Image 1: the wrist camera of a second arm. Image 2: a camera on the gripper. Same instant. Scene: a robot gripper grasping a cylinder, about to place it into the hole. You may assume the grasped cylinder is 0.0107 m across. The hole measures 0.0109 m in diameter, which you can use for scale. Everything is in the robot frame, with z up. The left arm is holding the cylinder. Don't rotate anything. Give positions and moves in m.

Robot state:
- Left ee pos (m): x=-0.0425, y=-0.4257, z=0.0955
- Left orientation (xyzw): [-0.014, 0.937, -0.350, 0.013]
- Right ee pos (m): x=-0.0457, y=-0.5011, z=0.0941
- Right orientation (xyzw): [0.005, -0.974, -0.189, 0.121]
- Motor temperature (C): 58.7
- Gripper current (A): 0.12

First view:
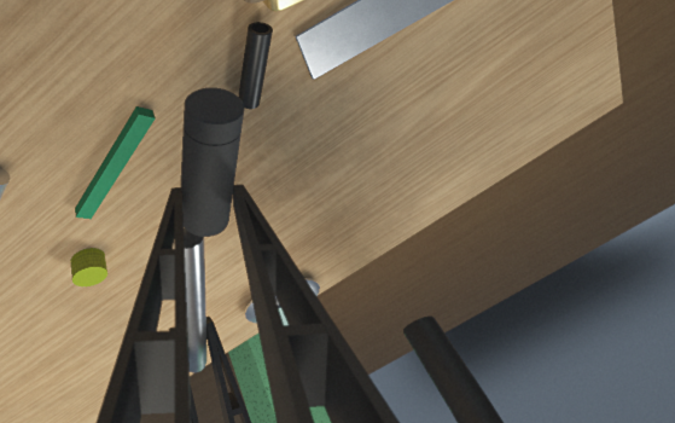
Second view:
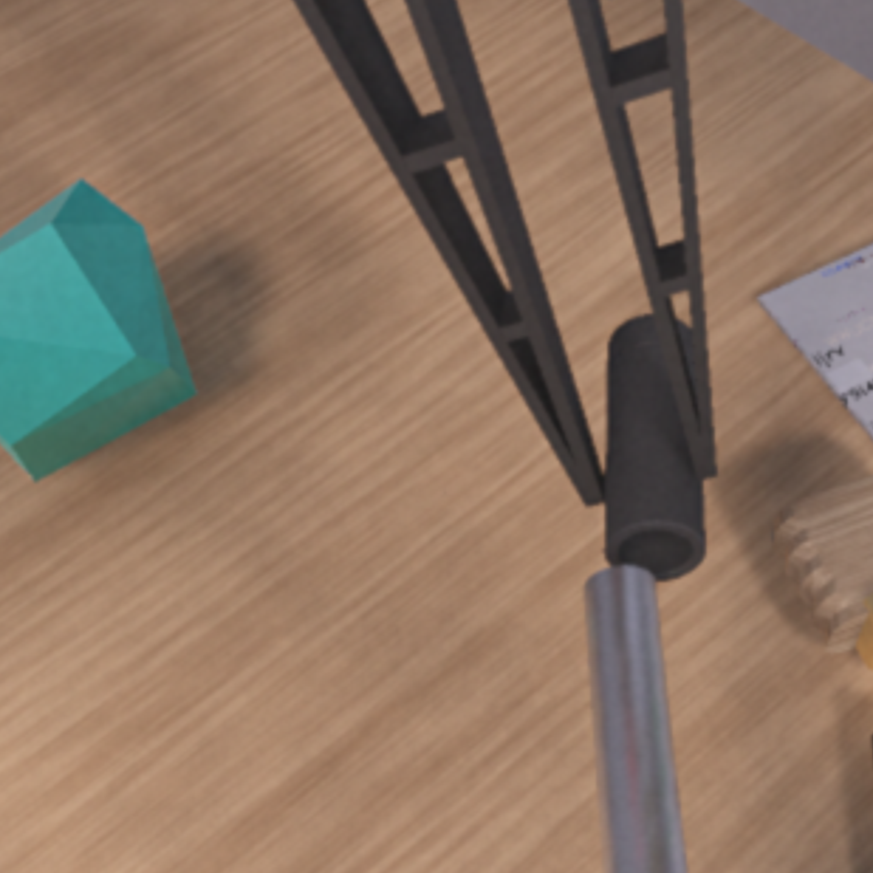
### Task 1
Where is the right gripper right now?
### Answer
x=-0.0457, y=-0.5011, z=0.0941
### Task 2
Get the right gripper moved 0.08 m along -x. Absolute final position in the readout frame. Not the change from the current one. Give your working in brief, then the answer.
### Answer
Now at x=-0.0457, y=-0.5011, z=0.0941
Move by x=-0.0800, y=0.0000, z=0.0000
x: -0.0457 - 0.0800 = -0.1257
y: -0.5011 + 0.0000 = -0.5011
z: 0.0941 + 0.0000 = 0.0941
So: x=-0.1257, y=-0.5011, z=0.0941
